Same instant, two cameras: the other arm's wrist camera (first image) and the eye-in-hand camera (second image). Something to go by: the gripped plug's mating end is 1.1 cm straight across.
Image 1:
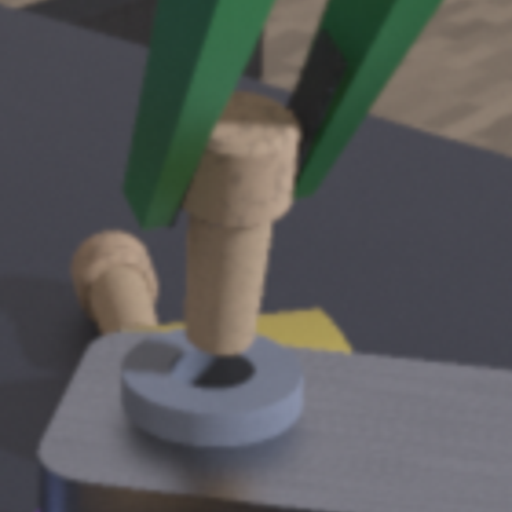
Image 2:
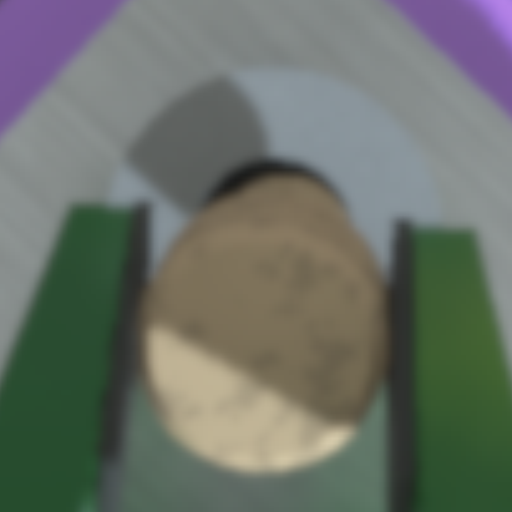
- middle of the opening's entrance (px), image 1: [212, 368]
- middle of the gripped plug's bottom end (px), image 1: [219, 334]
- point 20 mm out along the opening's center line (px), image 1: [217, 236]
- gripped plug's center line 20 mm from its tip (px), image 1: [230, 212]
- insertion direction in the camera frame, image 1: [-0.04, 0.92, 0.39]
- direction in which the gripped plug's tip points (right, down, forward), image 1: [-0.08, 0.84, 0.53]
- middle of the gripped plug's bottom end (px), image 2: [286, 241]
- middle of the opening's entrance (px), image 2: [273, 238]
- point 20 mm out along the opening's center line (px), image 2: [275, 248]
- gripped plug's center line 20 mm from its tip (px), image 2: [272, 300]
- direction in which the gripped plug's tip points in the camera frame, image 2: [0.05, -0.24, 0.97]
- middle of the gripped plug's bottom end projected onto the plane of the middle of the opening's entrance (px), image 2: [285, 239]
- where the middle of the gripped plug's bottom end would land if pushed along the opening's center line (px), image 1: [218, 367]
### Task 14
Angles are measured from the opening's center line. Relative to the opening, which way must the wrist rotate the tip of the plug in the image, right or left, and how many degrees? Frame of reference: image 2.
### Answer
Left, 3 degrees
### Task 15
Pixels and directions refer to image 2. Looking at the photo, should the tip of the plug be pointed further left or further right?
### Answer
It should be pointed further left.
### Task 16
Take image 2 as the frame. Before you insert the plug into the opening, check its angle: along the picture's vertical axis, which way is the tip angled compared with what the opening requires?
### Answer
Up
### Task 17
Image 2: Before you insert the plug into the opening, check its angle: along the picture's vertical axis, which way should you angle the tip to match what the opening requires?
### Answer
Down
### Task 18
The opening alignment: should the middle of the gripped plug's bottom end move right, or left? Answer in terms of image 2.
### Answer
left
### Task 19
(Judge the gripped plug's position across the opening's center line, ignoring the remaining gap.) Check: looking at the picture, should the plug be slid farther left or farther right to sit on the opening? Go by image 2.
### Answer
Farther left
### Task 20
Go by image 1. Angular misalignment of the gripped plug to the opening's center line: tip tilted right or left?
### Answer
left
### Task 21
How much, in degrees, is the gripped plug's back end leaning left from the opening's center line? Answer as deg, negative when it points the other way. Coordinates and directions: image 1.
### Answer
-2
